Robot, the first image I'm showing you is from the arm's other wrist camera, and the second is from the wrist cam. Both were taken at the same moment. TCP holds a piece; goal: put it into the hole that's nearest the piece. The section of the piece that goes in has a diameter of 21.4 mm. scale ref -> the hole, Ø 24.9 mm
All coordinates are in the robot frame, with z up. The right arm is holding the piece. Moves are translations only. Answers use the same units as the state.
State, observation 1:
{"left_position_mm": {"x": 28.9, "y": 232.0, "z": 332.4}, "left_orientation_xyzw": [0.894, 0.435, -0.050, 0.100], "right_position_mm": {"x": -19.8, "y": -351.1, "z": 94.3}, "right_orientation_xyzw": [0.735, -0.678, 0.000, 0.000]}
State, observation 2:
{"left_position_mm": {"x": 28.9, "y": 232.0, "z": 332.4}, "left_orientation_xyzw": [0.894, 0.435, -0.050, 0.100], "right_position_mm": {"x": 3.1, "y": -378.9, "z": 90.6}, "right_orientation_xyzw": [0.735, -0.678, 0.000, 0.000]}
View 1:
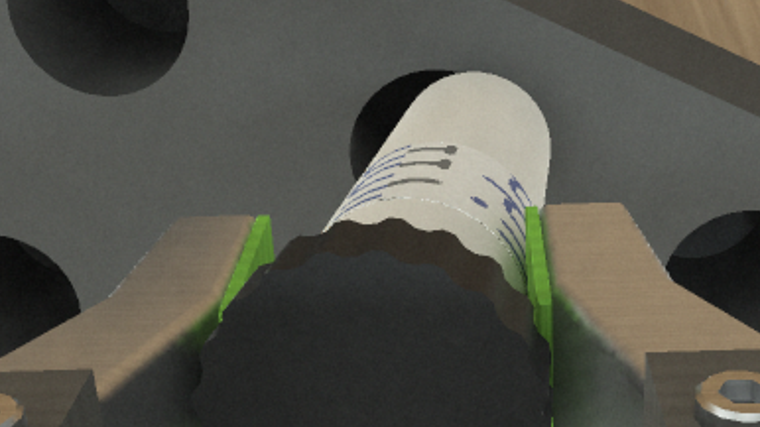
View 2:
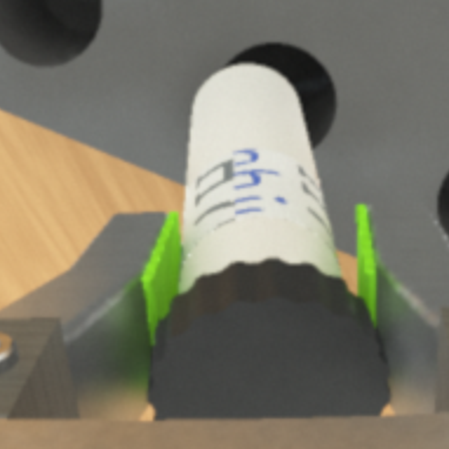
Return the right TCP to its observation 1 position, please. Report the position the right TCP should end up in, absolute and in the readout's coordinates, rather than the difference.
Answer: {"x": -19.8, "y": -351.1, "z": 94.3}
